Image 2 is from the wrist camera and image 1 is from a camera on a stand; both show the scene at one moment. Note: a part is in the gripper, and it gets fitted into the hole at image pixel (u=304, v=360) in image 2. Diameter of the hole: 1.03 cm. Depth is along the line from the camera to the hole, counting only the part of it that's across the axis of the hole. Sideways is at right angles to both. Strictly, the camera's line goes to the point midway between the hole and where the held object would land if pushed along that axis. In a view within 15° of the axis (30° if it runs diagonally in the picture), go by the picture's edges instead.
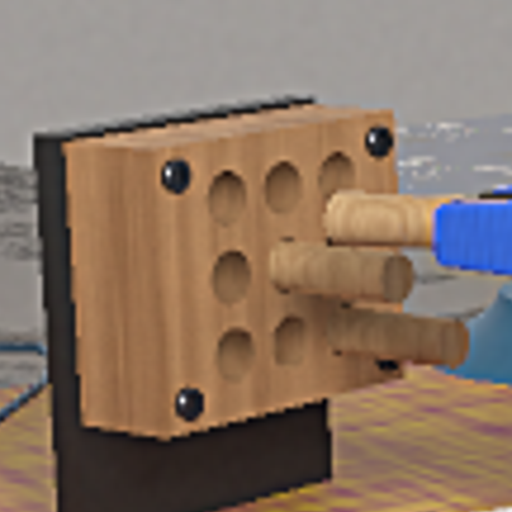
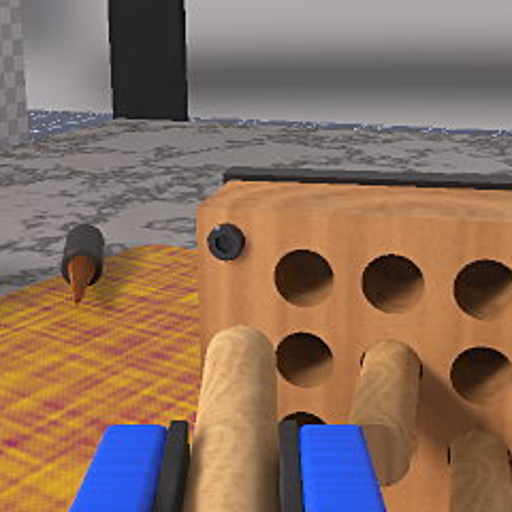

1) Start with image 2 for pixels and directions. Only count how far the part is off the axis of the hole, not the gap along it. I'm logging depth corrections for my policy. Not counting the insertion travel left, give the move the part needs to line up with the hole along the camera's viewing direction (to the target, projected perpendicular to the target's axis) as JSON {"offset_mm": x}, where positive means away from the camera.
{"offset_mm": 11.3}

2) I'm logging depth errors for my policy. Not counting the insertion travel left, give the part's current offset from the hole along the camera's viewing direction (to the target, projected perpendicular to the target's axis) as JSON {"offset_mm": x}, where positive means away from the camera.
{"offset_mm": -11.3}

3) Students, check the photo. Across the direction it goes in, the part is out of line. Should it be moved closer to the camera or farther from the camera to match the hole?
Farther

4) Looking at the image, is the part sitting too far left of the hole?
Yes

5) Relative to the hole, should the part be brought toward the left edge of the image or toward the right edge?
It should be brought toward the right edge.

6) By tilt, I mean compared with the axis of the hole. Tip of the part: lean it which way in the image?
Right

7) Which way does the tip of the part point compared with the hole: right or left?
Left

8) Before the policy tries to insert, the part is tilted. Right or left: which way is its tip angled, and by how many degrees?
Left, 12 degrees
